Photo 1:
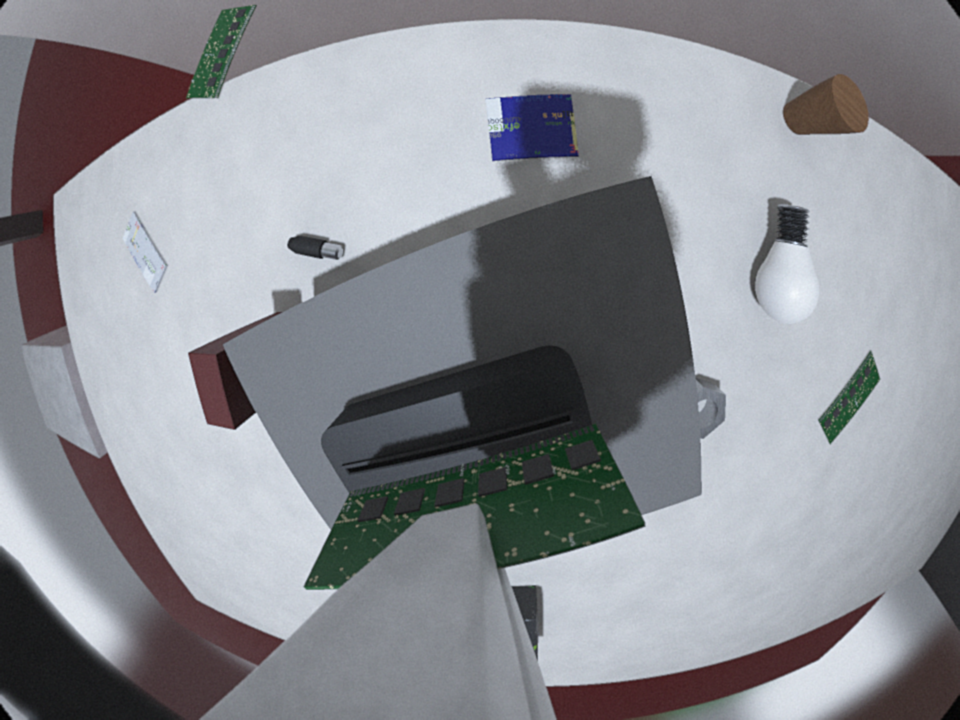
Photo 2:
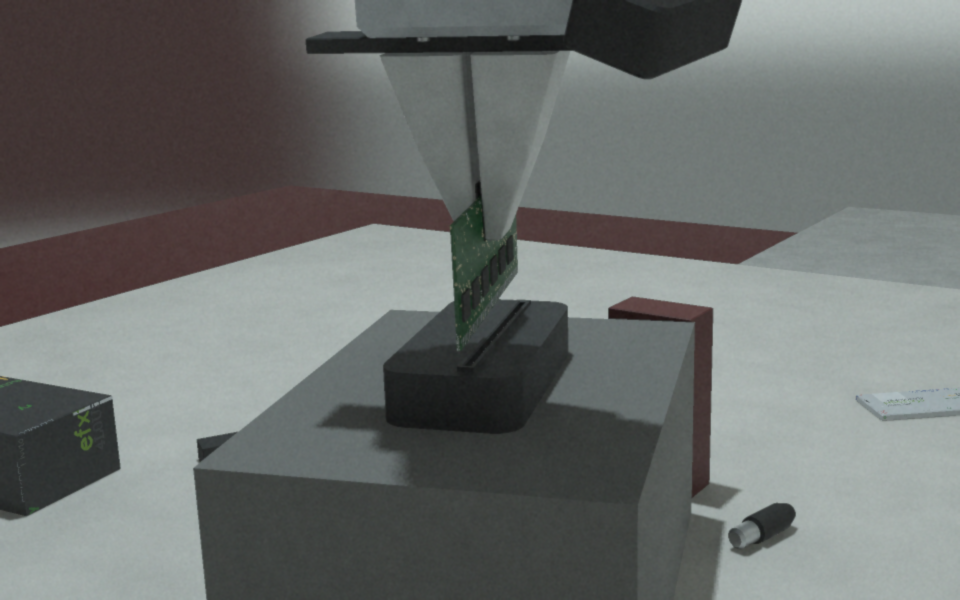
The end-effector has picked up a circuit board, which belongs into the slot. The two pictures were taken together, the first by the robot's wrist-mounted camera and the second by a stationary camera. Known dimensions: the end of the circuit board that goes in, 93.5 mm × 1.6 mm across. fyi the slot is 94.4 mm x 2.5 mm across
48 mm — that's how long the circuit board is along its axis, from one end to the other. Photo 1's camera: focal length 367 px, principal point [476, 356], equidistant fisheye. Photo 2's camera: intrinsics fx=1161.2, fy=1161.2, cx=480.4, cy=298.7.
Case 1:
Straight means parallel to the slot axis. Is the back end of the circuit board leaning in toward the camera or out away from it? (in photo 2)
toward

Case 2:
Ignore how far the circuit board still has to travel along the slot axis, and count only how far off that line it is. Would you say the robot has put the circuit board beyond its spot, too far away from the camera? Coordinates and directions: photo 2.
No

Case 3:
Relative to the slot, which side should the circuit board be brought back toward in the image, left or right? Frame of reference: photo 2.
Right

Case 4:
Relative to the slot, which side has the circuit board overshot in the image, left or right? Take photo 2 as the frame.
Left

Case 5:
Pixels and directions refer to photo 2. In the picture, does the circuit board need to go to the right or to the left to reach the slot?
It needs to go to the right.
